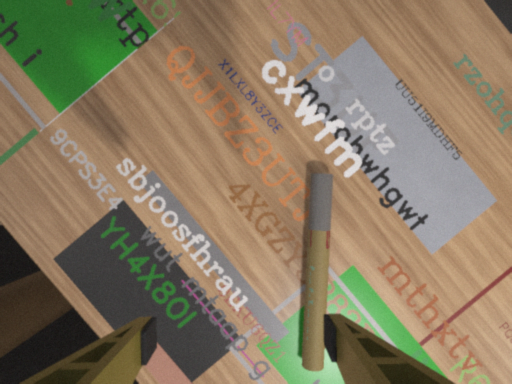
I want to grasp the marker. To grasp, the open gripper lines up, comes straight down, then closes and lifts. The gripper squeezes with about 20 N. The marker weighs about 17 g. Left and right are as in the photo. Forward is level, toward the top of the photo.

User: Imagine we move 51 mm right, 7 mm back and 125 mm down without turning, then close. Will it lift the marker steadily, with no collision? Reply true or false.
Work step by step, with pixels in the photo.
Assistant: Open fingertips: [273, 270] and [359, 269]
Their height above the table: 6 mm
Way in: clear.
The fingers overlap it by 10 mm from their tips.
Width at the pads: 16 mm
Once gripped, the pads press on it head-on.
Weight: about 17 g
Center of mass: [317, 270], 1 mm horizontally from the middle of where it's gripped
The pads can hold that.
Answer: true
